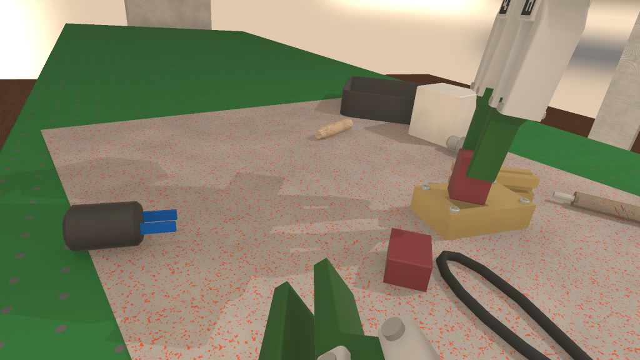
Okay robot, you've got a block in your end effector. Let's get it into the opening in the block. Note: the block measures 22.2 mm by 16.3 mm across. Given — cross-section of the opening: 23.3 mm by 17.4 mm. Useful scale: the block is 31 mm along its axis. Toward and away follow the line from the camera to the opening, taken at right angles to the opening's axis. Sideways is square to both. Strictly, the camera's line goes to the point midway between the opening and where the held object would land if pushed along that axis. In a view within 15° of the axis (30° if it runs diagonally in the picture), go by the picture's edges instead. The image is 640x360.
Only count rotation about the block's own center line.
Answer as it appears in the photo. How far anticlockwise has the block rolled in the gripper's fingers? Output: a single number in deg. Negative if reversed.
-6
